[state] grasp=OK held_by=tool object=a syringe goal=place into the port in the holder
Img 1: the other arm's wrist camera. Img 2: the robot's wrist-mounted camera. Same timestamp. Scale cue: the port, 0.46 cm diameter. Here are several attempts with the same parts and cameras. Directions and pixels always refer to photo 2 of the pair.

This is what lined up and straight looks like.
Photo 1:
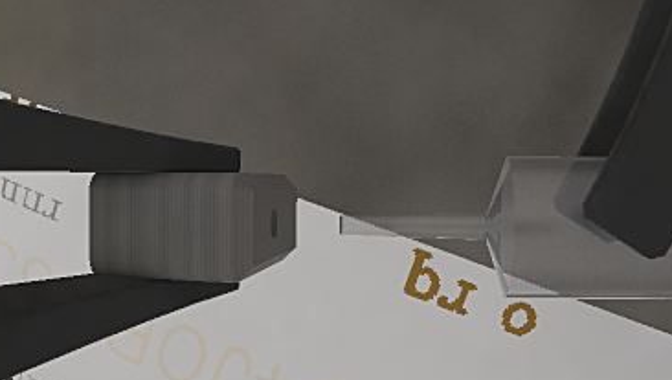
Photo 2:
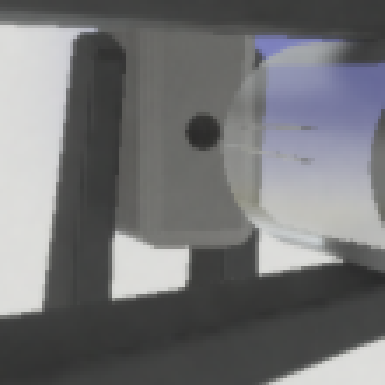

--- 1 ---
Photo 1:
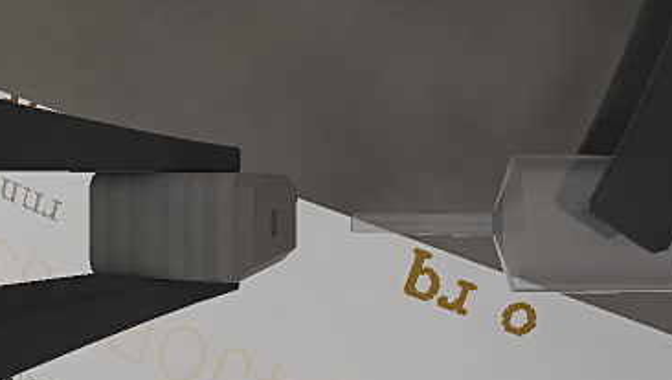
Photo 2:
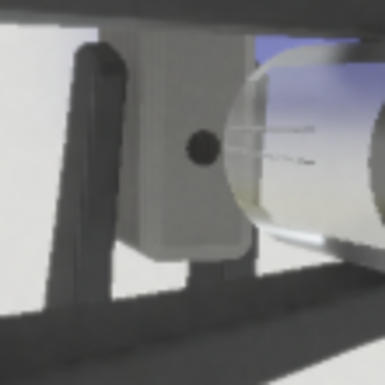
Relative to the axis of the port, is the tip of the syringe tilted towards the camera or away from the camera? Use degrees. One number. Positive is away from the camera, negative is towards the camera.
1
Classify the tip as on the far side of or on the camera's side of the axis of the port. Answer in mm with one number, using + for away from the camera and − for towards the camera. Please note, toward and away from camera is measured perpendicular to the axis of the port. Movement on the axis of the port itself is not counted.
-1
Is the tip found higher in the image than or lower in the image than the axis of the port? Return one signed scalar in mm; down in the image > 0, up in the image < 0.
-2
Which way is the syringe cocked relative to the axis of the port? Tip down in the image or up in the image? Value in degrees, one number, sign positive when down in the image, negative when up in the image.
3
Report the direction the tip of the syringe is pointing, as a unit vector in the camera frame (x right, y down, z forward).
[-0.49, 0.01, 0.87]
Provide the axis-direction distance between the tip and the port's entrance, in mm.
11 mm
